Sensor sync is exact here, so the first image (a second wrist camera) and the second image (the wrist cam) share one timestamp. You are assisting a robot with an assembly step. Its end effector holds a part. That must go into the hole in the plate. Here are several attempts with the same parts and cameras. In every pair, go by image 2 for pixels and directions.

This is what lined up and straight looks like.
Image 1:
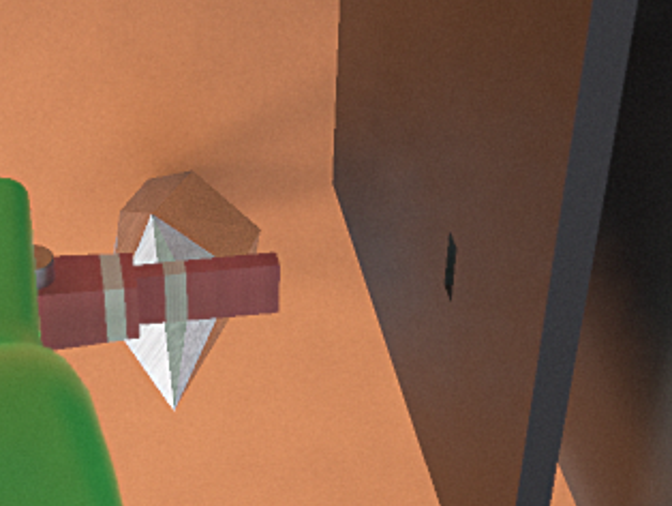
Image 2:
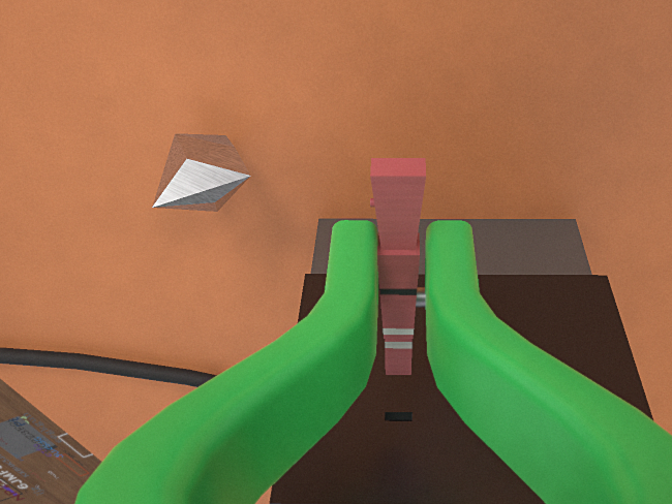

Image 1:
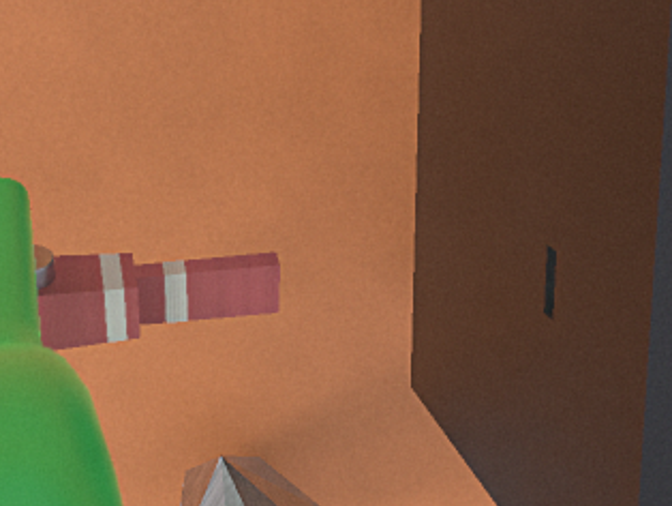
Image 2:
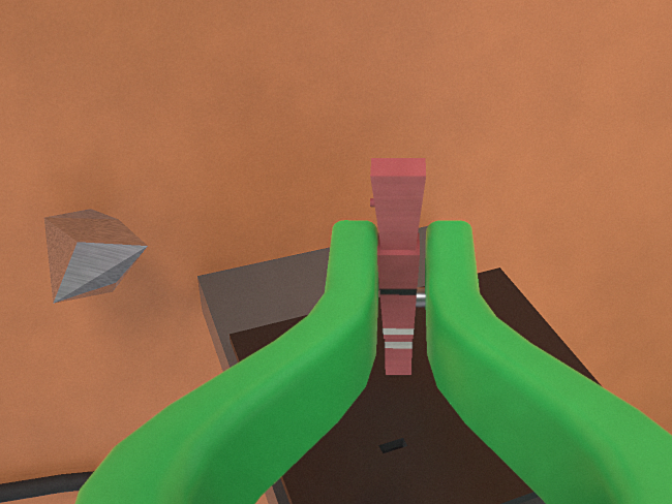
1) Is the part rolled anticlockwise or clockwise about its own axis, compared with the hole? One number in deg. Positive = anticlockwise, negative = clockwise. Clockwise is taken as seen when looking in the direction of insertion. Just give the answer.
-24

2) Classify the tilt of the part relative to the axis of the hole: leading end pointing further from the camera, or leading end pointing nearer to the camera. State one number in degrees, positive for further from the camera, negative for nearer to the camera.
+2

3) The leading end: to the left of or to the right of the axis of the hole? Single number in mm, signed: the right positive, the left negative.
-0.1

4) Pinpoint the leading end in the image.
(398, 371)

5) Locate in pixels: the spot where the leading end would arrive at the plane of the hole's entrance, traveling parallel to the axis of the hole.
(393, 441)

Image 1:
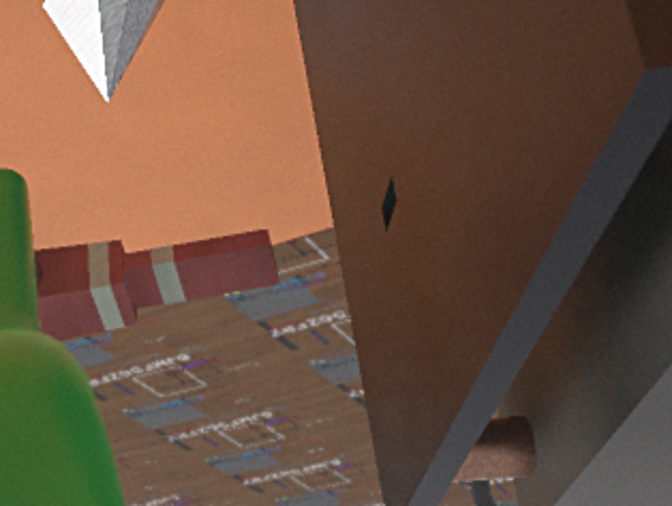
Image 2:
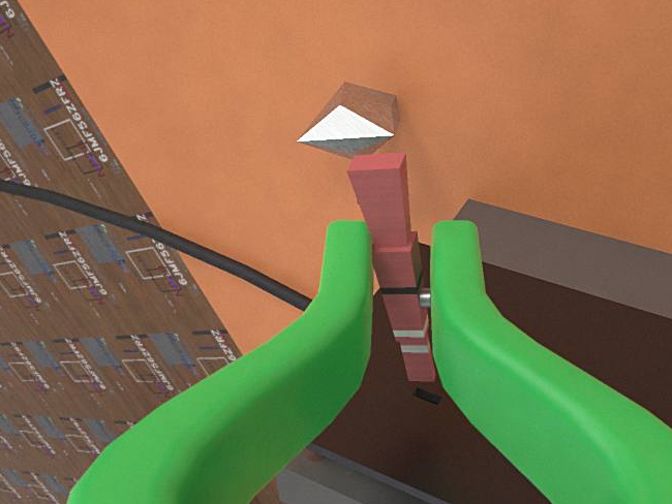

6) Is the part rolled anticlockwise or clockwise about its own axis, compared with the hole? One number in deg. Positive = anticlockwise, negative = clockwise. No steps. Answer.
+15

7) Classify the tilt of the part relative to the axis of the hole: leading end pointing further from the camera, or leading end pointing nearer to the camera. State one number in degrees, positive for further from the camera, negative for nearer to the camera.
-4

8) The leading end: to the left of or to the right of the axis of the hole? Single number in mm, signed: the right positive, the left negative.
-1.0

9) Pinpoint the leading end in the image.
(422, 378)

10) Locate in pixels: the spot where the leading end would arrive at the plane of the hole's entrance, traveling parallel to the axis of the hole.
(421, 410)

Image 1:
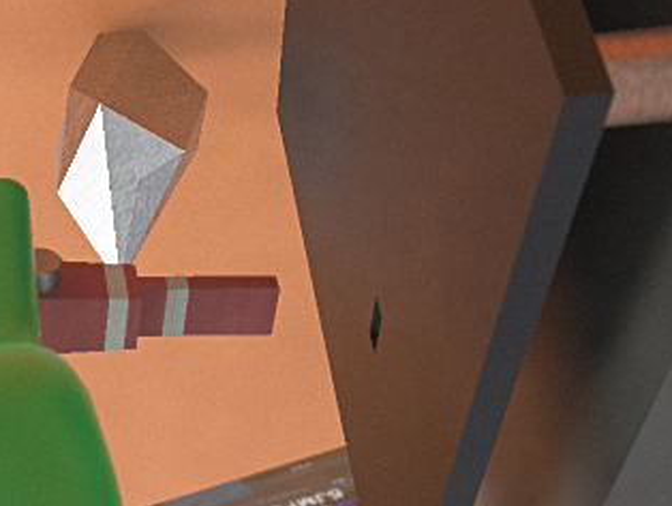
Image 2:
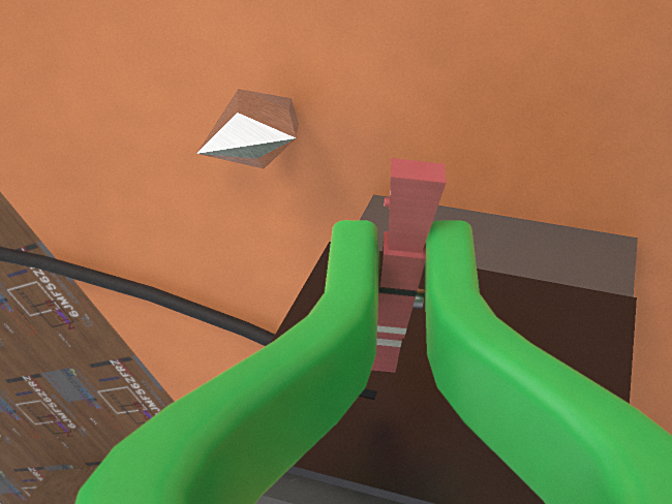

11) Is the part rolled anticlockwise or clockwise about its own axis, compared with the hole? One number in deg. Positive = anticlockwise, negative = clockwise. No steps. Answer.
+16

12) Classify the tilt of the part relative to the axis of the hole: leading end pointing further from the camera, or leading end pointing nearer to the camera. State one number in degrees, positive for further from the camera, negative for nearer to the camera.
+2

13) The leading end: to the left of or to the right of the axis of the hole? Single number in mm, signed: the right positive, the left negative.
+4.0

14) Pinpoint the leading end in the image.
(382, 368)

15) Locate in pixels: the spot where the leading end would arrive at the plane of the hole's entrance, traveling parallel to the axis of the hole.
(383, 397)

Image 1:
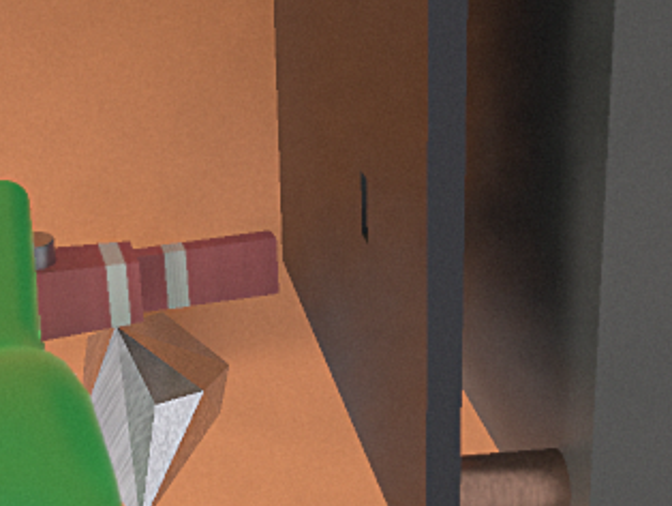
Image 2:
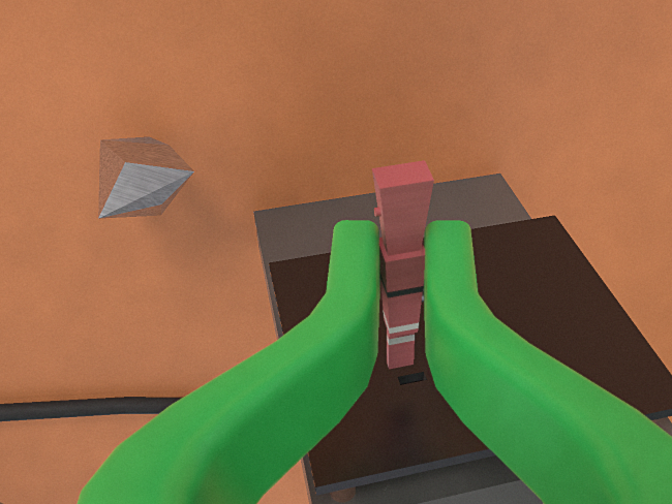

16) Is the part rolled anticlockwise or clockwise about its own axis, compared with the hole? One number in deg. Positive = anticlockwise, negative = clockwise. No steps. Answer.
-1

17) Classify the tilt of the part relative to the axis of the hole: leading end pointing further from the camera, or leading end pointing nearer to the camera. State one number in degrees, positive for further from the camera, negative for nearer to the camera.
+5

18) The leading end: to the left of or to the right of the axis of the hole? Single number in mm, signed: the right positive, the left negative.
-2.4

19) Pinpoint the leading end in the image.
(400, 363)

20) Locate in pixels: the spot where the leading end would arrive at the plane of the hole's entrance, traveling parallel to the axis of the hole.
(400, 389)

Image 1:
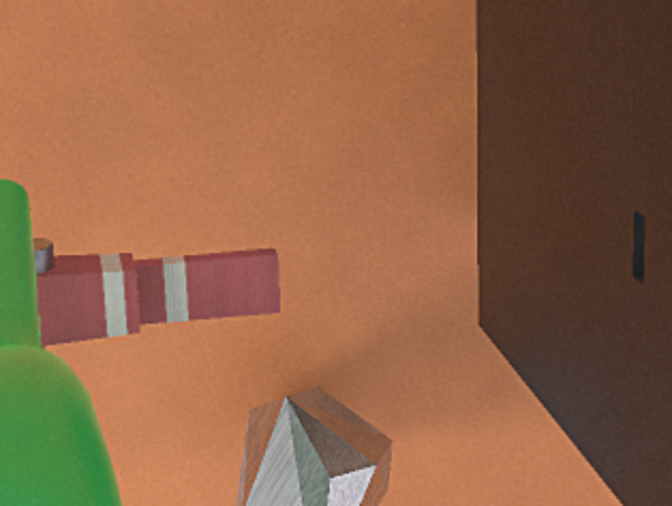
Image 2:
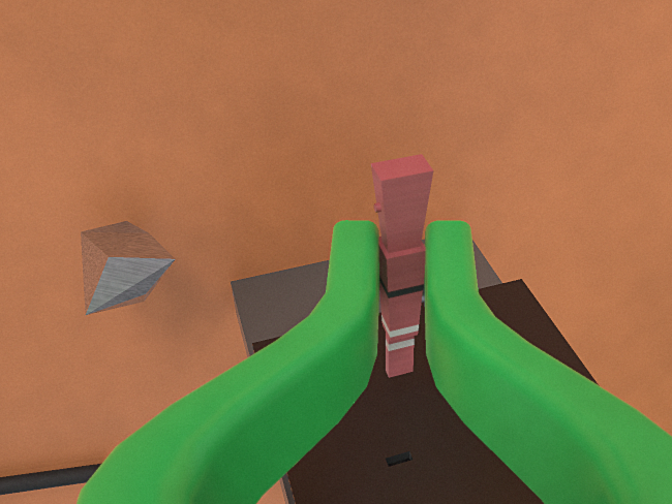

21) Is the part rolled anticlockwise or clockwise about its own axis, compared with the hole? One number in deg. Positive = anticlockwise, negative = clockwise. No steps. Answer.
0

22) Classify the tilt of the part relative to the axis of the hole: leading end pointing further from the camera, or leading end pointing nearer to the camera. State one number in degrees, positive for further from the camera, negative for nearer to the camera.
0

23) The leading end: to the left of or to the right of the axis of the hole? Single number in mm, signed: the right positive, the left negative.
0.0

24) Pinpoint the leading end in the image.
(399, 371)

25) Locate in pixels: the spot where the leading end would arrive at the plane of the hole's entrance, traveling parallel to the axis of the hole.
(399, 458)
